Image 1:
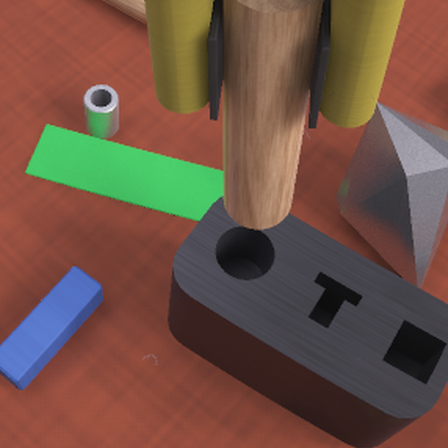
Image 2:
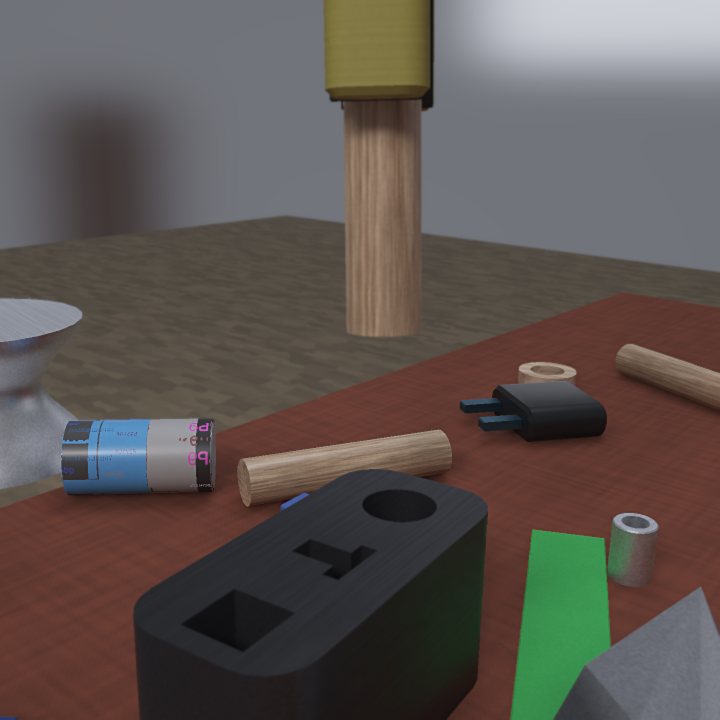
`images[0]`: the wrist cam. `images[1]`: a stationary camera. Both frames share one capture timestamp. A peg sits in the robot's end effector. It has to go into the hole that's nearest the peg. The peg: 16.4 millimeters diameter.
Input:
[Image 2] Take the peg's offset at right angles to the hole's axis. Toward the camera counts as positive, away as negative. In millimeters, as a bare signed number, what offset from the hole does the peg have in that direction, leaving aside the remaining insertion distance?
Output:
-1.9
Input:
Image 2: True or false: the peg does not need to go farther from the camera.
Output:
True
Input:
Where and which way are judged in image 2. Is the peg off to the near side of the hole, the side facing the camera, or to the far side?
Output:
far
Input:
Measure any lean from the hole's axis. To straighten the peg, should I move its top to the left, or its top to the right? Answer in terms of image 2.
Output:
Top to the right
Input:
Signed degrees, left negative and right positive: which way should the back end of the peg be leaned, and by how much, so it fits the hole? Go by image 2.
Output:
+2°
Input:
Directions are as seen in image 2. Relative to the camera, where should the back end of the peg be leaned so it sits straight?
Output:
Toward the camera
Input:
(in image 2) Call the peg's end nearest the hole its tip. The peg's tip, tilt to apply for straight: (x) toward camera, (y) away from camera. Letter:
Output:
y
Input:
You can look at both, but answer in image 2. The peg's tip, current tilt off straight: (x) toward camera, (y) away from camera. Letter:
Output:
x
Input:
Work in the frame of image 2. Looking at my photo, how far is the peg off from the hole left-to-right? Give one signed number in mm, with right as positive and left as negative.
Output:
-4.7 mm
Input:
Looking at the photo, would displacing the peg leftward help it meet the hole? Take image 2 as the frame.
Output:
No
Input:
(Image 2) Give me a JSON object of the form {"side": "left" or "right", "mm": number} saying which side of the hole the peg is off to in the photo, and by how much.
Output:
{"side": "left", "mm": 4.7}
